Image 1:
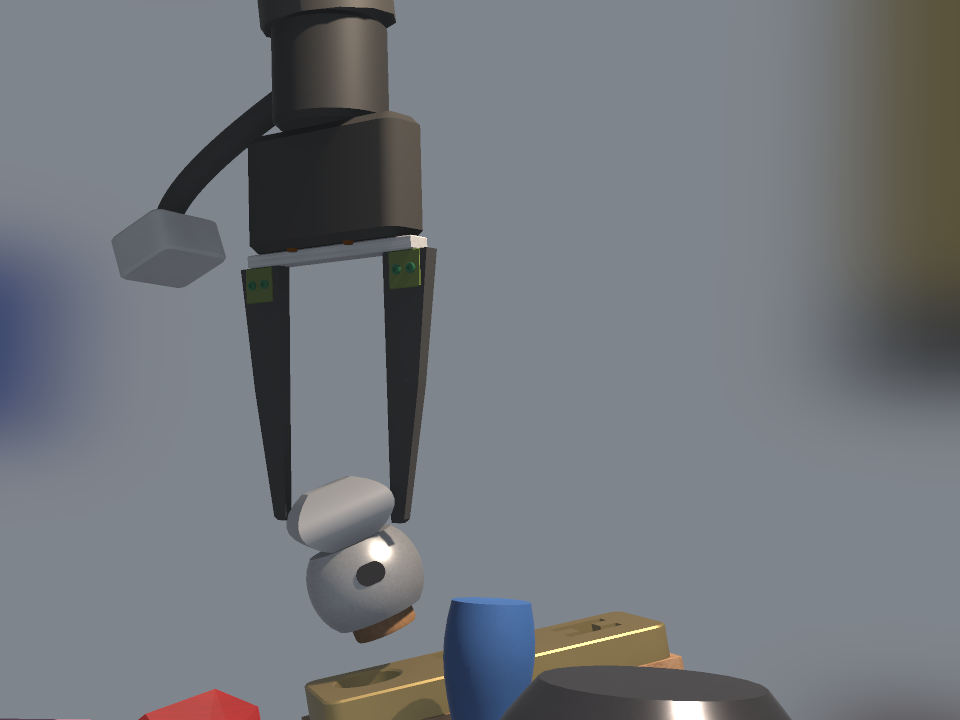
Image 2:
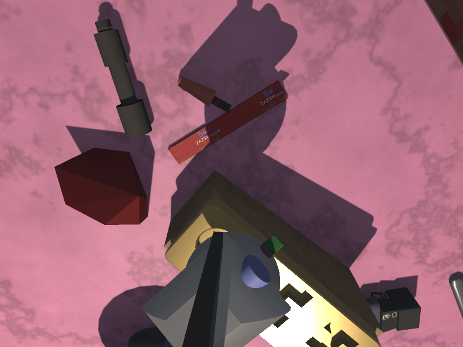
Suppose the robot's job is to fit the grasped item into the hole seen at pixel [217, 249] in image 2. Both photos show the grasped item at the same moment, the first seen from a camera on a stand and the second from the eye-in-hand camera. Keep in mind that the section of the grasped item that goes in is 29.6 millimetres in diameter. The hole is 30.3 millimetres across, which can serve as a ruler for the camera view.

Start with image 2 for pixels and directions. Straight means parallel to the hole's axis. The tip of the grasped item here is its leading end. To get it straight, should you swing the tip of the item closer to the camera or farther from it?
closer
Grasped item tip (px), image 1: (386, 629)
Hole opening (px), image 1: (367, 678)
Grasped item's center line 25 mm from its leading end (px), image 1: (365, 579)
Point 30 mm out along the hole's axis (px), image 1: (356, 611)
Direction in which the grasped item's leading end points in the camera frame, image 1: [0.38, 0.92, 0.01]
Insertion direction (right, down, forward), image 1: [0.16, 0.99, -0.03]
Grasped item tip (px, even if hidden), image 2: (243, 264)
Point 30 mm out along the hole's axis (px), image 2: (209, 272)
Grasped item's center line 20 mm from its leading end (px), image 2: (234, 276)
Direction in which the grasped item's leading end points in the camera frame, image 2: [0.28, -0.08, 0.96]
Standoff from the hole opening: 17.1 mm
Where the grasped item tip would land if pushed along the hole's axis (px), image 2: (245, 251)
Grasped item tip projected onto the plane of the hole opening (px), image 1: (392, 666)
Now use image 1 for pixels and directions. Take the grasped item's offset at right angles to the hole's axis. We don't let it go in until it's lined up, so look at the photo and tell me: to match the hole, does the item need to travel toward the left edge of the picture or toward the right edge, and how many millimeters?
Toward the left edge, 12.1 mm
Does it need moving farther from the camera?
No.
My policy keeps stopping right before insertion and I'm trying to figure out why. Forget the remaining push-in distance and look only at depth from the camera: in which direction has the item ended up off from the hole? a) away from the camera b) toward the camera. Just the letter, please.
a
